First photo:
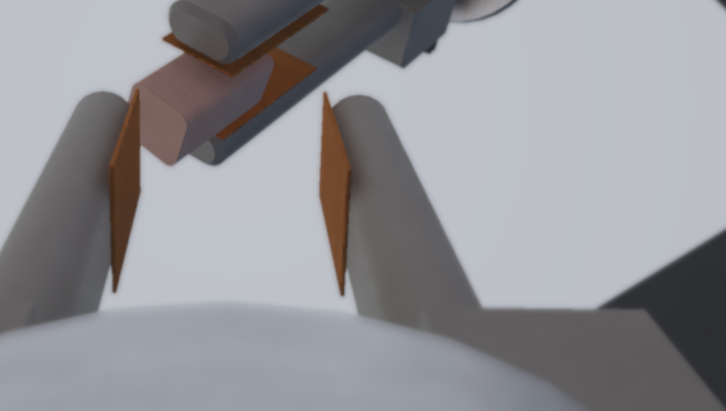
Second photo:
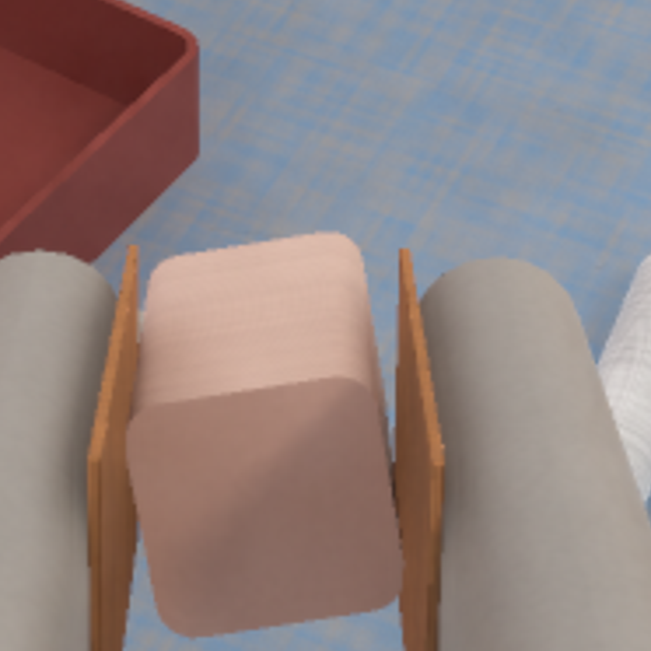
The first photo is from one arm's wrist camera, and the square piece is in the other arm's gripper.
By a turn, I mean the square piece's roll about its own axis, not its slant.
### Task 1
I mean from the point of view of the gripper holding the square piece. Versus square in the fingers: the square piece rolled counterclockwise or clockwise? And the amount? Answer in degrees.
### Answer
10° counterclockwise
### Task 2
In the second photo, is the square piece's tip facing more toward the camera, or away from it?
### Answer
away
